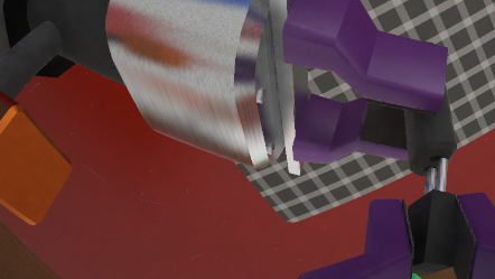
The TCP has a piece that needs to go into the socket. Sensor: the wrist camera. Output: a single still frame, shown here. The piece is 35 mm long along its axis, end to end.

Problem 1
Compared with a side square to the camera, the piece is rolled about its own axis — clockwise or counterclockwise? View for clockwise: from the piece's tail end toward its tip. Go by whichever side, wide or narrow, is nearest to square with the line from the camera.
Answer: clockwise

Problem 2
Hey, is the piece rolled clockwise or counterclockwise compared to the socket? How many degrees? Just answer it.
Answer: 14° clockwise

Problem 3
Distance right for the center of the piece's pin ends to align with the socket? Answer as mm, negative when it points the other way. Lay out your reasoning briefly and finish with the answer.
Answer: Tip at (437, 165), socket at (432, 164)
Gap along the axis ≈ 0.9 mm
Pushed straight in, it lands at (436, 162)
Its miss has a component of 4.1 px right
Scale that way ≈ 3.14 px/mm
Offset = 4.1 / 3.14 = 1.3 mm
Final answer: -1.3

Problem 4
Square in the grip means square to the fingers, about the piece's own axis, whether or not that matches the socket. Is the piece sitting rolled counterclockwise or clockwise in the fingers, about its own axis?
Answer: clockwise

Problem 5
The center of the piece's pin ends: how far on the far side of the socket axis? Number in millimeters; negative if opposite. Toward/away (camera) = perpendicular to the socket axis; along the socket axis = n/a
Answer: -1.1

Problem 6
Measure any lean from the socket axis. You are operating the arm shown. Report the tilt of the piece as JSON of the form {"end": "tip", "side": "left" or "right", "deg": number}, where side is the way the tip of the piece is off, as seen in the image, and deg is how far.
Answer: {"end": "tip", "side": "right", "deg": 11}

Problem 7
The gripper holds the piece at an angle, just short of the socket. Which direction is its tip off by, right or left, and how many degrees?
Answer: Right, 11 degrees

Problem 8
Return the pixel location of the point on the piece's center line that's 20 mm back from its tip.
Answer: (430, 222)

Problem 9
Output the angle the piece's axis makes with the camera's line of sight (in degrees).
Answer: 64

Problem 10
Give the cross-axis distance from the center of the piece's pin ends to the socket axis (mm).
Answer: 1.7
